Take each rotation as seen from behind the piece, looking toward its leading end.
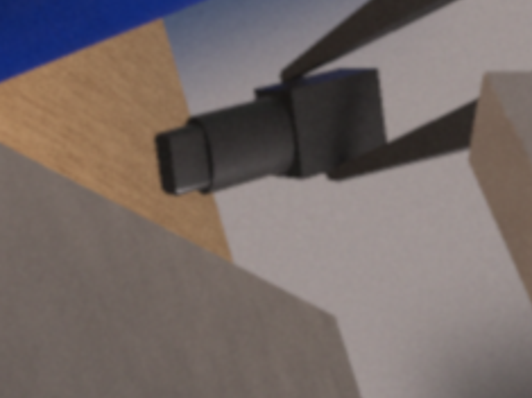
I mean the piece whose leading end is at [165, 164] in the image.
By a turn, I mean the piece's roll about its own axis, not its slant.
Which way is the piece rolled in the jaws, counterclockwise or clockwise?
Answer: counterclockwise
